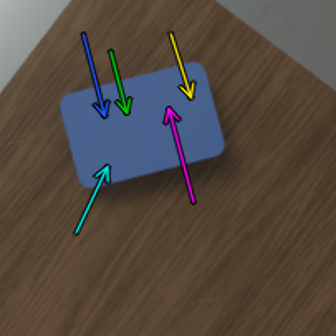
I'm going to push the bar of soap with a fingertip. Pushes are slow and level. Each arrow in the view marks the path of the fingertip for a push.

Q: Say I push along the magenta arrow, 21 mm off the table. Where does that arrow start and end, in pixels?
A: From (193, 202) to (168, 108)

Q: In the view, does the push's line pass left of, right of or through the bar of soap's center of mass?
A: Right of it

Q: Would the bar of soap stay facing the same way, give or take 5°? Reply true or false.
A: false
